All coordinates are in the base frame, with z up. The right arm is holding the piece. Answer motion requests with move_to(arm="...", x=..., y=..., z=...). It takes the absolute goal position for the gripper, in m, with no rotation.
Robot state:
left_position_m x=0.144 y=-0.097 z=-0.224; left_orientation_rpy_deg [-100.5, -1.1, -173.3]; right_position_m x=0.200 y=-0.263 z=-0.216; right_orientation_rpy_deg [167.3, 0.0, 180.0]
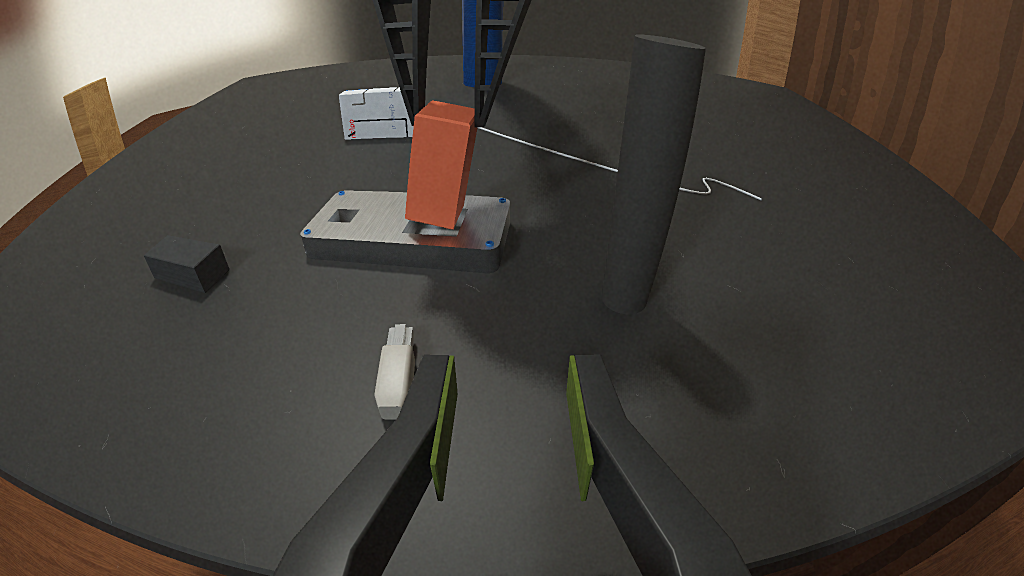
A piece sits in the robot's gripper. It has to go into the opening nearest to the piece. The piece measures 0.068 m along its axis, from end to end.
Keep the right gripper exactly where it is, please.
move_to(arm="right", x=0.200, y=-0.263, z=-0.216)

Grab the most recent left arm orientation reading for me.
[-100.5, -1.1, -173.3]
